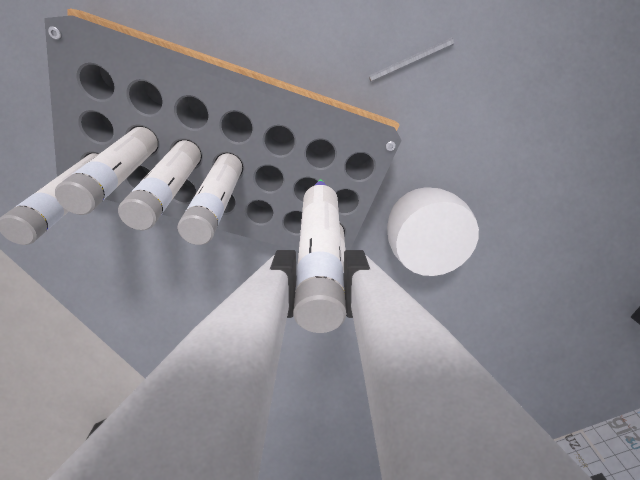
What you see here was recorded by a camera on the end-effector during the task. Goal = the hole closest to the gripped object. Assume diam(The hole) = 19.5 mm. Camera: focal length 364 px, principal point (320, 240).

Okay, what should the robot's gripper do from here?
It's lined up and straight, so push it straight in.

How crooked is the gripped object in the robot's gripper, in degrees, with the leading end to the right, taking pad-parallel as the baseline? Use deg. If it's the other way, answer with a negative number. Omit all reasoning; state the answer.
0.2

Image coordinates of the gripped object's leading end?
(320, 180)

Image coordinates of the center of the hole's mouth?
(320, 154)

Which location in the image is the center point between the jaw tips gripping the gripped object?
(319, 273)

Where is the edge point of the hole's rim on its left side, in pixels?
(305, 154)

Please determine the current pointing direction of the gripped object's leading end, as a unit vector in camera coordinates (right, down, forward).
[0.00, -0.56, 0.83]

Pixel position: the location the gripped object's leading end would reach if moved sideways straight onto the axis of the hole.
(320, 180)

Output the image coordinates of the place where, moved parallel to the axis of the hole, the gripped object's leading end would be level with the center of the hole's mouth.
(320, 154)
